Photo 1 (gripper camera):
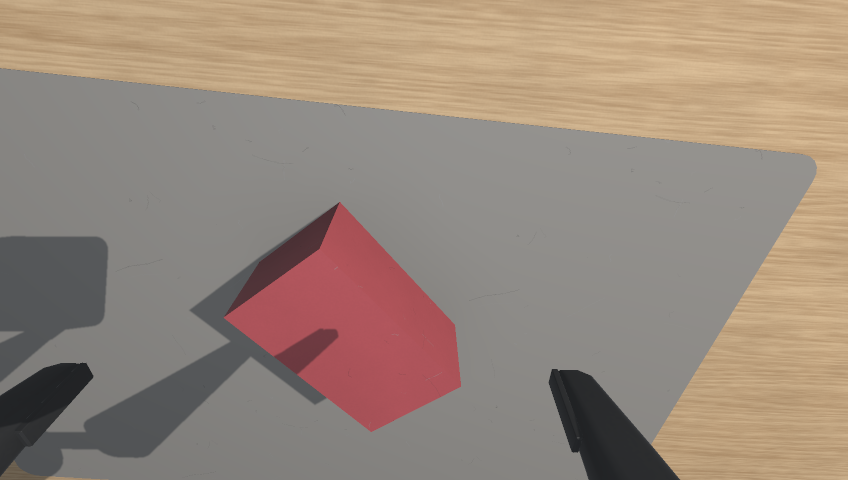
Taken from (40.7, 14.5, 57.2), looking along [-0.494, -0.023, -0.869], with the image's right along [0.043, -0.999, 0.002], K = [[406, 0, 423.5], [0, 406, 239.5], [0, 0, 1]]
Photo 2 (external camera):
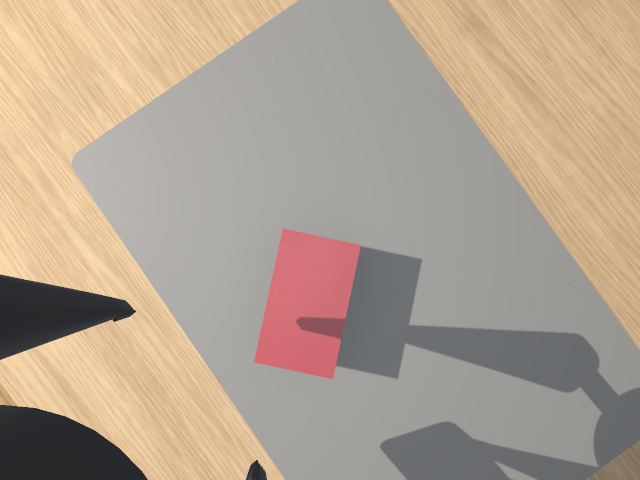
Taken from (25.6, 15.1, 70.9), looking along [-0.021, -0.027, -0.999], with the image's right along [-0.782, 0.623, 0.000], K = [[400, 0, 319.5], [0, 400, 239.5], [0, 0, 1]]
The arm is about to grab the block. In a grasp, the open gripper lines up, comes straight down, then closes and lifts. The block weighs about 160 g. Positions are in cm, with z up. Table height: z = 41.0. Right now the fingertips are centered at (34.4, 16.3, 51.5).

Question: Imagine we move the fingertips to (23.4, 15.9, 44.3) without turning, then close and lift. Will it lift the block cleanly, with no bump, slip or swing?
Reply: No.

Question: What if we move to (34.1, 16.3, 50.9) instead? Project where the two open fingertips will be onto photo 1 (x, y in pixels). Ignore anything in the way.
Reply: (116, 355) and (539, 360)

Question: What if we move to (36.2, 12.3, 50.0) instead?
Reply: (305, 254) and (736, 261)

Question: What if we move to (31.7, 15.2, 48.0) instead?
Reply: (240, 343) and (538, 347)
